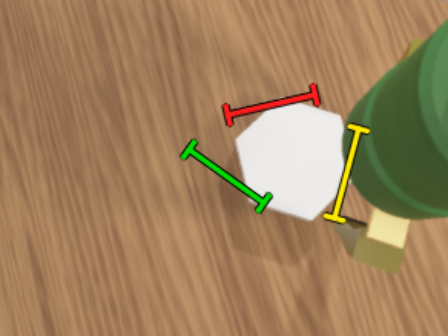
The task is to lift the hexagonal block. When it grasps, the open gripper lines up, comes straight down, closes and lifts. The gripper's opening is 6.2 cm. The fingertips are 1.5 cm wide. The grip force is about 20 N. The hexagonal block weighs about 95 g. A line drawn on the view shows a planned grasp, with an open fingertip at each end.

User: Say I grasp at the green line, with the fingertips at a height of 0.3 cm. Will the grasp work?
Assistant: No
